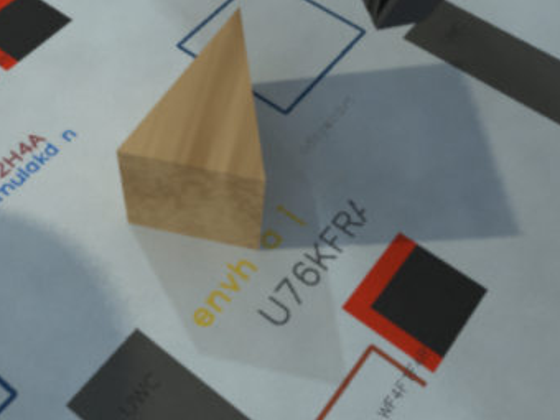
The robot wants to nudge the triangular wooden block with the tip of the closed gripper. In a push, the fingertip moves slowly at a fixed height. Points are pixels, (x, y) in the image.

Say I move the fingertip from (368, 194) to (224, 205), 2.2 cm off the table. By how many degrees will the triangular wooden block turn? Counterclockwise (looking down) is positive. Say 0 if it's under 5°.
-33
